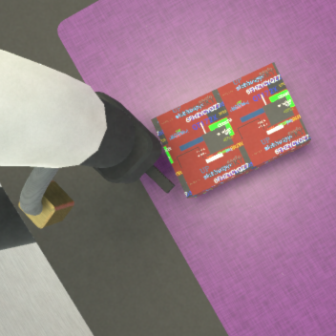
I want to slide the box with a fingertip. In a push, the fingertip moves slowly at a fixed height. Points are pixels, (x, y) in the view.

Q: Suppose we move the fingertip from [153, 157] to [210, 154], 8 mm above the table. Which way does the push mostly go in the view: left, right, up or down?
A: right

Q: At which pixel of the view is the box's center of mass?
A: [232, 132]

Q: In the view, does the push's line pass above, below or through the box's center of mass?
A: Below it

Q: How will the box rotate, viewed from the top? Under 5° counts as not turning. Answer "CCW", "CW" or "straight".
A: CCW
